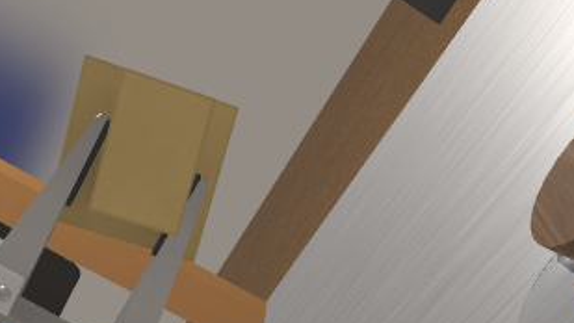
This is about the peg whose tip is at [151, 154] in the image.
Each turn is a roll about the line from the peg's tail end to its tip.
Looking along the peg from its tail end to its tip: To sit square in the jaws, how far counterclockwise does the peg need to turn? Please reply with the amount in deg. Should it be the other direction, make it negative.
13
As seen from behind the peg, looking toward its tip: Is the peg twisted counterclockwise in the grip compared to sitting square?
No
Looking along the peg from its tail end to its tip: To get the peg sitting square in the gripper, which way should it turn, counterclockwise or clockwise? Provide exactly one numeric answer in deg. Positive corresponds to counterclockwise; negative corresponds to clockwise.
13
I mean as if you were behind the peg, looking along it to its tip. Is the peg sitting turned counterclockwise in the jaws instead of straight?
No
